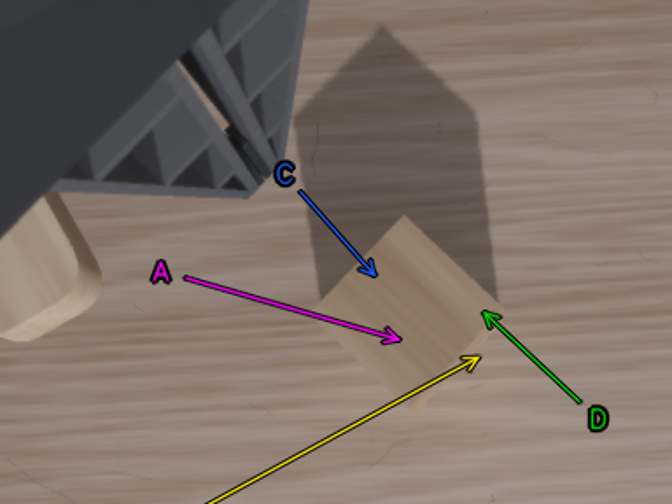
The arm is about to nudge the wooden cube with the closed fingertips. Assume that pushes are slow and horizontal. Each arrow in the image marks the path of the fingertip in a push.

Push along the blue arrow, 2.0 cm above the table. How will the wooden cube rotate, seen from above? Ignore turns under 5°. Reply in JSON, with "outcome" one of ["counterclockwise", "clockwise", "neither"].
{"outcome": "neither"}
